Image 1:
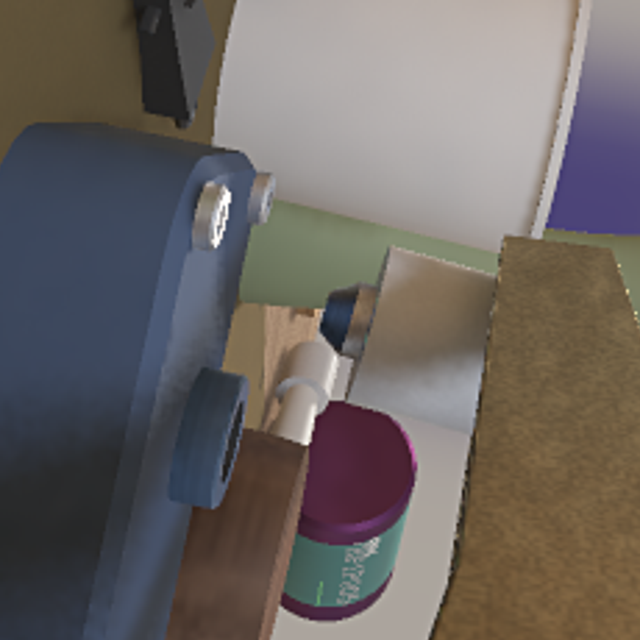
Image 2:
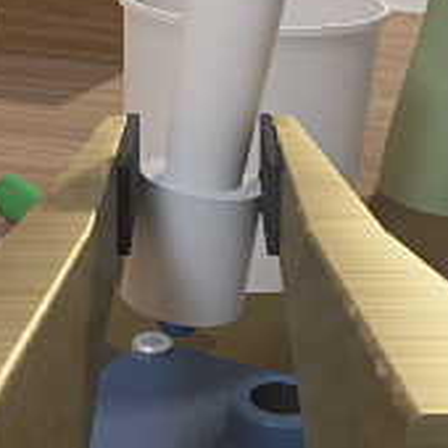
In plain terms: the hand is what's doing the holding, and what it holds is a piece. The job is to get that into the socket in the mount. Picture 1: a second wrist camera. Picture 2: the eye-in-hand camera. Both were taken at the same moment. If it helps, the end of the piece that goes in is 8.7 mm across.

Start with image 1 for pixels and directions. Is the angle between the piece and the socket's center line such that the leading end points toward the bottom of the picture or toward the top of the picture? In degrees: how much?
up, 4°

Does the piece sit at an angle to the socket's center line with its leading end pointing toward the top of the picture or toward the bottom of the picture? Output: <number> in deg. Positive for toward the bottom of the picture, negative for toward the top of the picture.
-4

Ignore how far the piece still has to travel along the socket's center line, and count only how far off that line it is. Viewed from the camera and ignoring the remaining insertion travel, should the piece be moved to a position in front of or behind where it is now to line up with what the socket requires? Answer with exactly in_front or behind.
behind

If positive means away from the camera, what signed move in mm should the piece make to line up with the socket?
+5 mm

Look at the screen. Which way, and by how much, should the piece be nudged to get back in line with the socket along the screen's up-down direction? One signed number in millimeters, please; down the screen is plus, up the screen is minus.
+16 mm

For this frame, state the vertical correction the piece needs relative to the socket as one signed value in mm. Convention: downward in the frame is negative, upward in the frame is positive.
-16 mm

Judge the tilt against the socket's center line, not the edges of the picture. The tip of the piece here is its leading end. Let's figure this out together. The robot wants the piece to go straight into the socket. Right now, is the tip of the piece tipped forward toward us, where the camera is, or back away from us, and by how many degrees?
Forward toward us, 5 degrees.

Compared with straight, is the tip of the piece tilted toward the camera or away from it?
The tip is tilted 5° toward the camera.
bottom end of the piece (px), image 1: (324, 311)
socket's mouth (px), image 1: (232, 441)
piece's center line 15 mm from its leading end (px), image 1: (449, 345)
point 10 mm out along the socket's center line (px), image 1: (318, 458)
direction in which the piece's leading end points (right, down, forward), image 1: [-0.95, -0.28, -0.12]
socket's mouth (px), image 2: (281, 398)
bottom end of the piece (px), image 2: (175, 330)
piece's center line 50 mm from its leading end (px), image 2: (233, 5)
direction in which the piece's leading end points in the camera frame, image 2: [-0.17, 0.97, 0.18]
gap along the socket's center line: 7 mm
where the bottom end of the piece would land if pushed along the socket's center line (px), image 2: (172, 374)
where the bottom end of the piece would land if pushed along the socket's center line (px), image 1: (261, 298)

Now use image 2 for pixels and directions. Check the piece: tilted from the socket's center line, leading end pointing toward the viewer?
yes

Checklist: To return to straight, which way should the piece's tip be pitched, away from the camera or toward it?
The tip should be pitched 2° away from the camera.
